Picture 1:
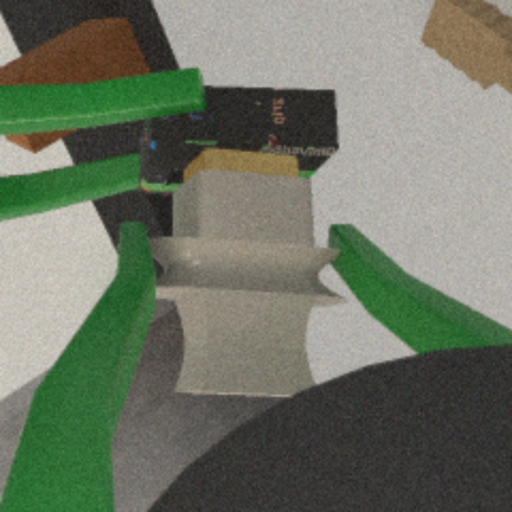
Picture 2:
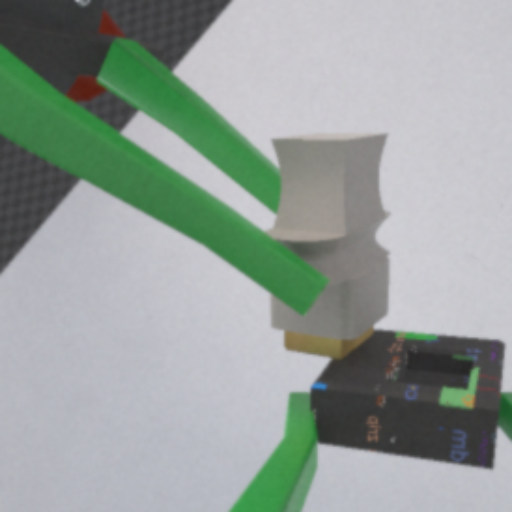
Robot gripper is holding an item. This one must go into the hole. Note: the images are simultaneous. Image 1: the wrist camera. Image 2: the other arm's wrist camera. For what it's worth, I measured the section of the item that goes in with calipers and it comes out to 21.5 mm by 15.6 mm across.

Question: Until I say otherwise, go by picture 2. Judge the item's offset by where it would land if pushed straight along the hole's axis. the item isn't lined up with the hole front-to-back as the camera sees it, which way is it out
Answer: back, away from the camera
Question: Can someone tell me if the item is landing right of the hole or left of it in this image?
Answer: It's landing left of it.
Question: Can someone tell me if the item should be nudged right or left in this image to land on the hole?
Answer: It should be nudged right.
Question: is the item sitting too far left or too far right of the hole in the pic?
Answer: too far left
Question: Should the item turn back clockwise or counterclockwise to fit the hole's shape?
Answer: counterclockwise
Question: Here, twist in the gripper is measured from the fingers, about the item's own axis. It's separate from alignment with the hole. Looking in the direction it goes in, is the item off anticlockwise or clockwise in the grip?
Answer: clockwise
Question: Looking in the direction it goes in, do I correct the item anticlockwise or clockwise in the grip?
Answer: anticlockwise
